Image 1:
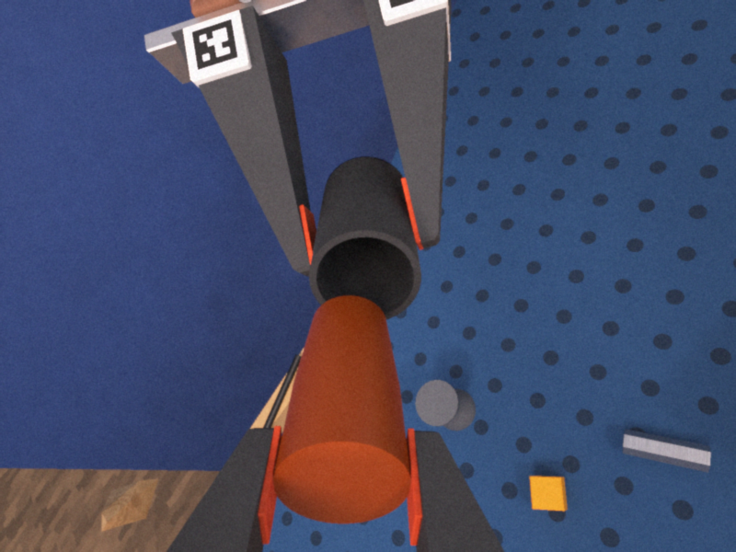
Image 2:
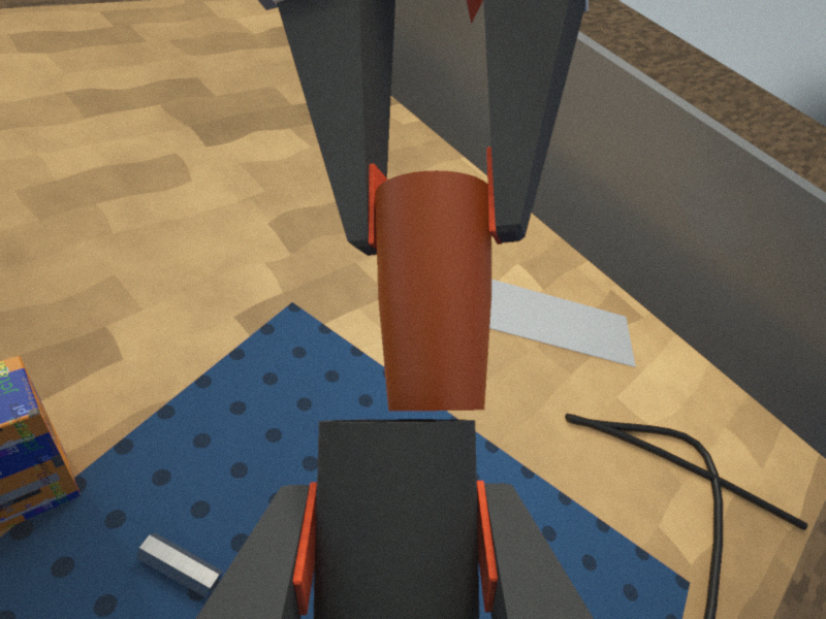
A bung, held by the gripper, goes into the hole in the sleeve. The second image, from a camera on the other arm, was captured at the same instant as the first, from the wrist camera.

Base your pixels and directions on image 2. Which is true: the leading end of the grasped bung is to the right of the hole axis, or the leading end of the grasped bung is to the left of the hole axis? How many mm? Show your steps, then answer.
Leading end at x=436, y=410, hole at x=397, y=420
Gap along the axis ≈ 1.7 mm
Pushed straight in, it lands at x=436, y=419
Its miss has a component of 38.7 px to the right
Scale that way ≈ 5.33 px/mm
Offset = 38.7 / 5.33 = 7.3 mm
So: 7.3 mm right

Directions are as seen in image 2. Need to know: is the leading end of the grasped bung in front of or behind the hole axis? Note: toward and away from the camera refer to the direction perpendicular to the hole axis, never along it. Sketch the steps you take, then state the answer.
Image 2: leading end at x=436, y=410, hole at x=397, y=420
Image 1: leading end at x=349, y=325, hole at x=365, y=279
Let g be the gap along the axis, d the offset away from image 2's camera, and s the offset to the right in image 2
s ≈ 7.3 mm
In image 2 it looks 1.9 mm out along the axis: 1.0 g + 0.02 d = 1.9
In image 1 it looks 11.8 mm out along the axis: 0.56 g + 0.79 d + 0.22 s = 11.8
Solving: g = 1.7 mm, d = 11.7 mm
So: behind

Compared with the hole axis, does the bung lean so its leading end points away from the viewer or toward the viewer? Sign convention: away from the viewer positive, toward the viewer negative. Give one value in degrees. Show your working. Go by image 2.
If it were straight, the bung would be seen about 90° from end-on
It's seen about 90° from end-on
Its back end leans 90 - 90 = 0°
So: 0
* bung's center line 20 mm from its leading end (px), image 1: x=347, y=382
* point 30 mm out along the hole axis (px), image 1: x=364, y=367
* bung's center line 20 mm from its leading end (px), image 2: x=435, y=311
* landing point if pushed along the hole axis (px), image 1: x=349, y=321

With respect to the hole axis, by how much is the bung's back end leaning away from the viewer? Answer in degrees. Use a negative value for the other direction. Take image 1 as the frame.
0

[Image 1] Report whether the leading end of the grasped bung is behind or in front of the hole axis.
behind
